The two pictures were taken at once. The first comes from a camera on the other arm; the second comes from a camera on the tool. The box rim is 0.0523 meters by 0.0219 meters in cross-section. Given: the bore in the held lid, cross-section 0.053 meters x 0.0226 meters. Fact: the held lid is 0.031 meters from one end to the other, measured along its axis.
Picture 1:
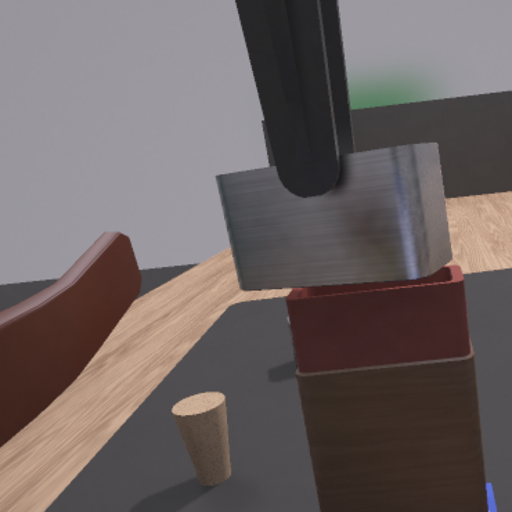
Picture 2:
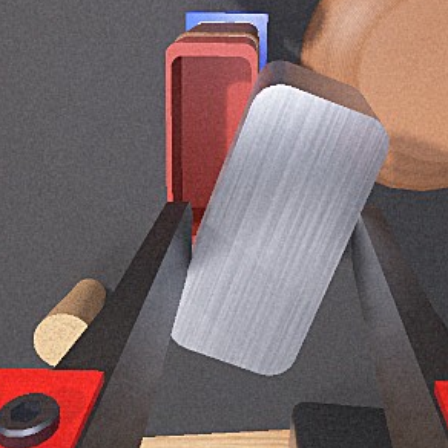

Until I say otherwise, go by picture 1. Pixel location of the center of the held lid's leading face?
[345, 274]
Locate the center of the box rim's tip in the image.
[376, 281]
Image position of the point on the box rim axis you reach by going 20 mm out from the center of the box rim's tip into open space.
[367, 216]
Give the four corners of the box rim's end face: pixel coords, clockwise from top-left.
[298, 281], [459, 264], [464, 281], [283, 300]
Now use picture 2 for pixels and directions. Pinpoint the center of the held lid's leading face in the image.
[275, 183]
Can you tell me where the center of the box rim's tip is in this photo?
[211, 148]
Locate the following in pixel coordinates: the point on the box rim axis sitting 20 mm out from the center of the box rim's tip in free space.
[204, 172]
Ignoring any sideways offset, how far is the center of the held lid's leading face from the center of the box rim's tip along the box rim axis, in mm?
7 mm
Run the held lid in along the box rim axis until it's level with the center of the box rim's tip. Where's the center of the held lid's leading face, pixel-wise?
[274, 174]
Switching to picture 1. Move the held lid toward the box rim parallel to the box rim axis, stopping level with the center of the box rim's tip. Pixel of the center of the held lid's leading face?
[349, 297]
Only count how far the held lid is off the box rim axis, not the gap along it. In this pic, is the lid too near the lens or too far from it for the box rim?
Too near
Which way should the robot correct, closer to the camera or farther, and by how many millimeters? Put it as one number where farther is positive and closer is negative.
+15 mm
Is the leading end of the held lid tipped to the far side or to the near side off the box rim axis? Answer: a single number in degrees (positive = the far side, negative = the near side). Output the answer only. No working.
-2.3
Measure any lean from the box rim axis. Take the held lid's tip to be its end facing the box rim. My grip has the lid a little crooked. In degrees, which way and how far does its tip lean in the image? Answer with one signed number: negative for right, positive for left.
-1.6°
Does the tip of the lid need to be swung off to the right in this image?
No.
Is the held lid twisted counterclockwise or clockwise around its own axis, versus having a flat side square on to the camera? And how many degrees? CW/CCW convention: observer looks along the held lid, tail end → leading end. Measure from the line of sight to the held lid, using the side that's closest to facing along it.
28.9° clockwise
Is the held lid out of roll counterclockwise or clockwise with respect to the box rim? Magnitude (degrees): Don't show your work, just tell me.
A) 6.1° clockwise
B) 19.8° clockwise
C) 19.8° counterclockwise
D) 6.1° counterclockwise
B
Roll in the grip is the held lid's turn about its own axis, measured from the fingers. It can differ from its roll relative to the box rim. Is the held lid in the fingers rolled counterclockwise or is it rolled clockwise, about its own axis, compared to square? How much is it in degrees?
19.8° clockwise
